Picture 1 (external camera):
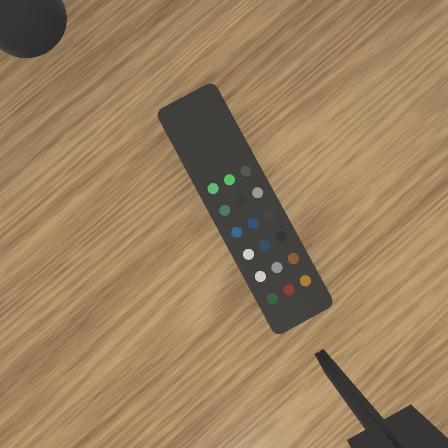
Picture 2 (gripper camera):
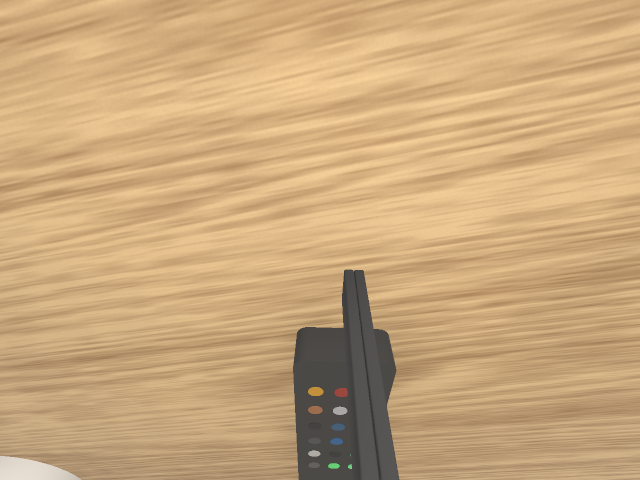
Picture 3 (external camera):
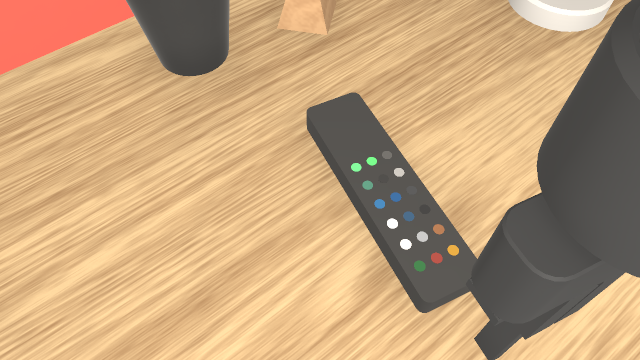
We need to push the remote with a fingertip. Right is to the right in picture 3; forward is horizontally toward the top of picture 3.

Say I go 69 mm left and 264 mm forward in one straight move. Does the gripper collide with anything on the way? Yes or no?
Yes
